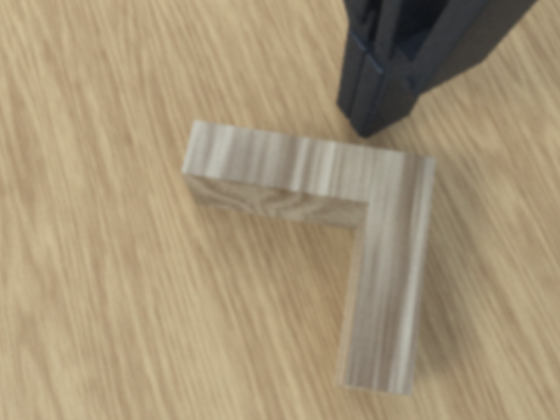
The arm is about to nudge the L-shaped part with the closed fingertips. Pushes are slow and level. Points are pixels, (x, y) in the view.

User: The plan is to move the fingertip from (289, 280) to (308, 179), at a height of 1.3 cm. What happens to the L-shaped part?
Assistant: It slides, and turns clockwise by about 20° (seen from above).
